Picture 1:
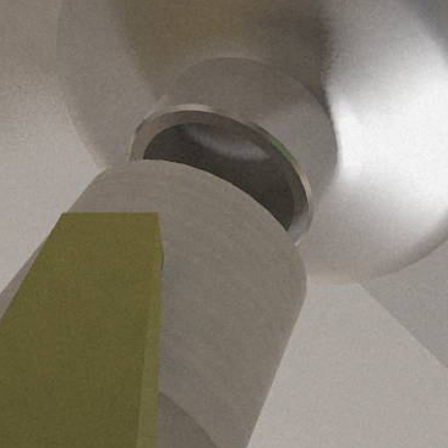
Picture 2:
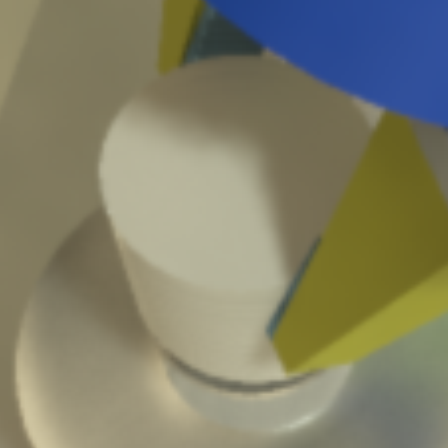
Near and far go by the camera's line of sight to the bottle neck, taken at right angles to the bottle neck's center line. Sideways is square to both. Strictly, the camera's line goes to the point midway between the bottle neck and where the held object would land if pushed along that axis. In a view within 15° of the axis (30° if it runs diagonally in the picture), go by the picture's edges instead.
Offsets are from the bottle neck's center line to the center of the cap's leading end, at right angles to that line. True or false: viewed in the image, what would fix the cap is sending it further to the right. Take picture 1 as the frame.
False
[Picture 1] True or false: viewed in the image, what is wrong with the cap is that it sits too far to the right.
True
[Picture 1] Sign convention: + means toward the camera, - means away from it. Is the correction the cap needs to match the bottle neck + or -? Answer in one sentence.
The correction is +.
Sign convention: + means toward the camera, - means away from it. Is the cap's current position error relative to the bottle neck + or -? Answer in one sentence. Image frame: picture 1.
The error is -.
